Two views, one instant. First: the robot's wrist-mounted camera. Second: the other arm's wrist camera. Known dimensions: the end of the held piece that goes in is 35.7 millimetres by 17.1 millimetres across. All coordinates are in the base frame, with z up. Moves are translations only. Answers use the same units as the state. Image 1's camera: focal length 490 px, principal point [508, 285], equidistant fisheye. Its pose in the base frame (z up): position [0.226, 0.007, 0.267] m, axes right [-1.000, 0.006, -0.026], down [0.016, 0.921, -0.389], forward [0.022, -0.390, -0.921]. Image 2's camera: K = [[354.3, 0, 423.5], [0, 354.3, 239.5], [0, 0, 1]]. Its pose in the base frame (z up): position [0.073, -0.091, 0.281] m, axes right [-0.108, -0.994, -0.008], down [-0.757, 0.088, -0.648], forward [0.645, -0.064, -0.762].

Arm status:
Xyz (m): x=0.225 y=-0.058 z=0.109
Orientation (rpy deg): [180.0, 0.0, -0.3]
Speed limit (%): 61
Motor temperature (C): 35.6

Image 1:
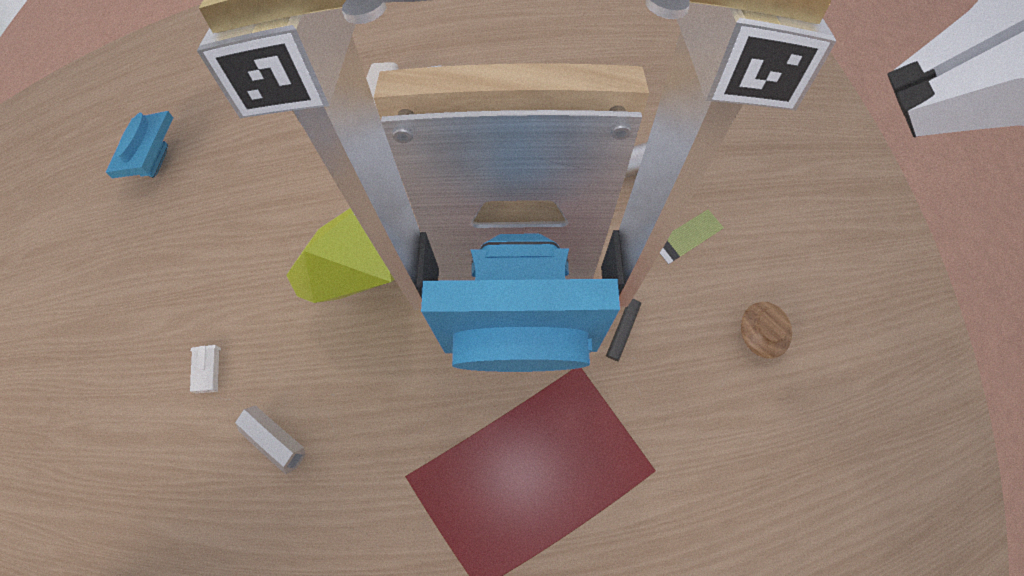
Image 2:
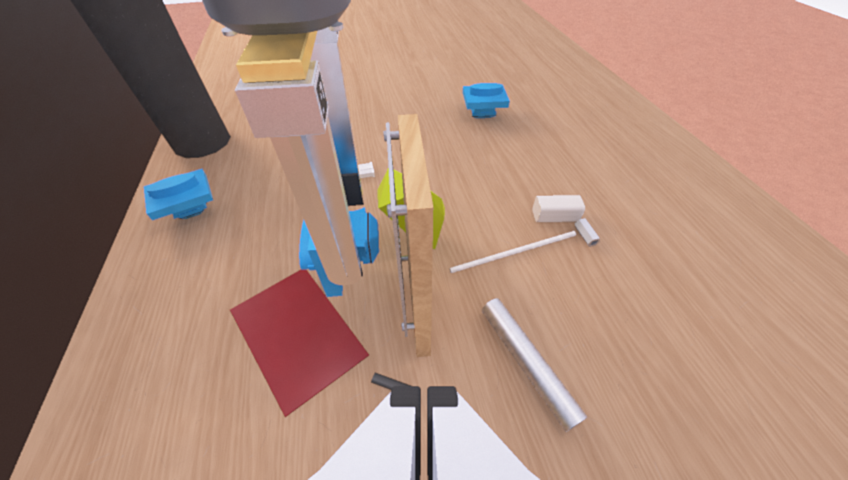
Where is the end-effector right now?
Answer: x=0.225 y=-0.058 z=0.109
